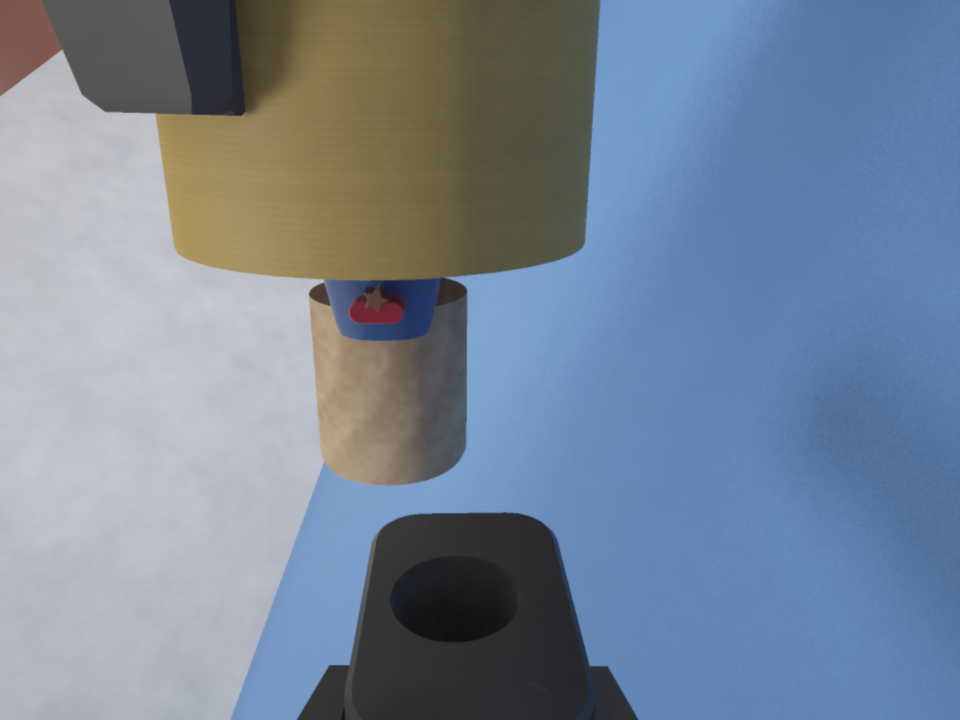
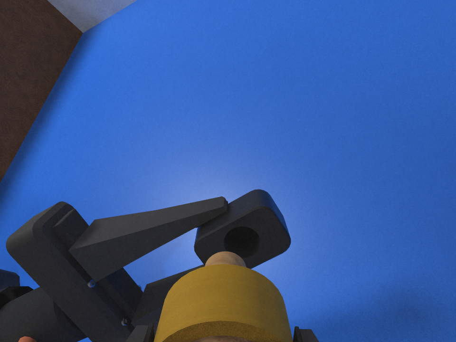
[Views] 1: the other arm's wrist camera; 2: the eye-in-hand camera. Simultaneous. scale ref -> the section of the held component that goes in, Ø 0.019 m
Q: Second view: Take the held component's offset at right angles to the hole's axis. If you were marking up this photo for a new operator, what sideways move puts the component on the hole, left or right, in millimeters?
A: Right, 9 mm
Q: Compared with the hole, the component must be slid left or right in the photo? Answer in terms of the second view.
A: Right
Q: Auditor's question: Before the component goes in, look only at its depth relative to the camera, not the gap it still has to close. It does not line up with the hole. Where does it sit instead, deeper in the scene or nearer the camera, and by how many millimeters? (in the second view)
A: Nearer the camera, 4 mm
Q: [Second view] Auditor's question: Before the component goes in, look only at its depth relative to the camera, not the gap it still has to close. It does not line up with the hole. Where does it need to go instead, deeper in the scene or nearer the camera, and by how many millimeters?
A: Deeper in the scene, 4 mm
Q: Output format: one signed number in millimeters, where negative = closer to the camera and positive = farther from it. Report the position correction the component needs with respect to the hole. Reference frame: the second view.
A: 4
